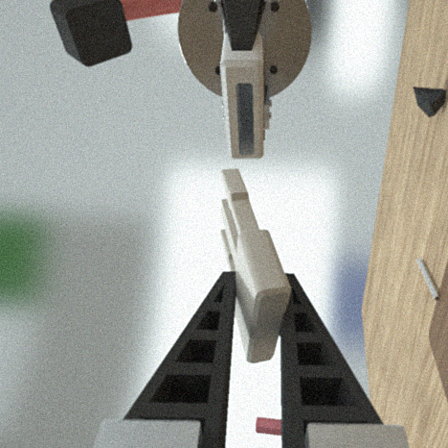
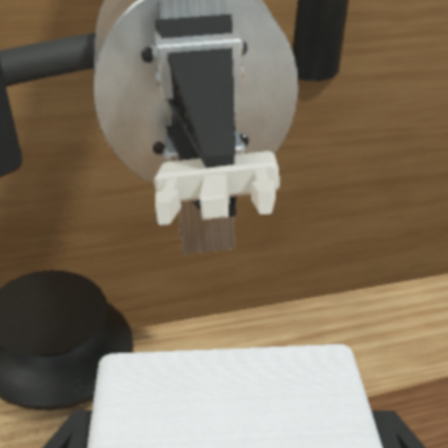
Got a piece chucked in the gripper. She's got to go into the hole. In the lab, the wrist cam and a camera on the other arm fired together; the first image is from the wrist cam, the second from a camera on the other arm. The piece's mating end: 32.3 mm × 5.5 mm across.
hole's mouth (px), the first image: (245, 121)
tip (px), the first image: (228, 204)
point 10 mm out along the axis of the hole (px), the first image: (245, 133)
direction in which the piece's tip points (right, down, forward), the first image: [-0.26, -0.75, 0.61]
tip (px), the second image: (213, 208)
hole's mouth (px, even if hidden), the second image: (239, 380)
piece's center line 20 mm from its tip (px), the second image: (216, 190)
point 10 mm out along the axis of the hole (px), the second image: (235, 346)
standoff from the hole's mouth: 59.4 mm
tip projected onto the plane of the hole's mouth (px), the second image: (227, 360)
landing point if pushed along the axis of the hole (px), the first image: (233, 117)
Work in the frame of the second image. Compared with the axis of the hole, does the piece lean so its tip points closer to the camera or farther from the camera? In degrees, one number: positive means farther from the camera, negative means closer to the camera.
-14
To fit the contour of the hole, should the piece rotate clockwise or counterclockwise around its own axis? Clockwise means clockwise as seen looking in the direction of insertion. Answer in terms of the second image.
counterclockwise
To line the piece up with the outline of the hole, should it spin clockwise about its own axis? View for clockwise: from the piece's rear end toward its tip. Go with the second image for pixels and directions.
no
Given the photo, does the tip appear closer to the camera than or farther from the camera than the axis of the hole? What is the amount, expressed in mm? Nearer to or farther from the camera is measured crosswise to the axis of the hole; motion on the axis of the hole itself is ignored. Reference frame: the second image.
5.2 mm closer
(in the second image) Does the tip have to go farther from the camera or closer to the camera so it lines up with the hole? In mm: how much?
5.2 mm farther
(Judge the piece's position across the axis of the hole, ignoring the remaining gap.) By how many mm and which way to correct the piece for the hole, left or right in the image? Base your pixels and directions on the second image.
1.9 mm right
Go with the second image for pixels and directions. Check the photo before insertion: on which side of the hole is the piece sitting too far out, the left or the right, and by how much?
The left, 1.9 mm
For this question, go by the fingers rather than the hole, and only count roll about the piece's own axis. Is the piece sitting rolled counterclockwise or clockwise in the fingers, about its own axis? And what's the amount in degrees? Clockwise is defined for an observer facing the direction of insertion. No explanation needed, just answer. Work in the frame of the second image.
4 degrees clockwise
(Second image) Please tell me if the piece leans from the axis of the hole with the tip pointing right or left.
left
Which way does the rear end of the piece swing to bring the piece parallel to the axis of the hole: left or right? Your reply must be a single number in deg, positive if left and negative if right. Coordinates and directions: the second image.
3
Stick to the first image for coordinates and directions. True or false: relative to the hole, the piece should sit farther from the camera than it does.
True
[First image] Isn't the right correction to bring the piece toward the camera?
No
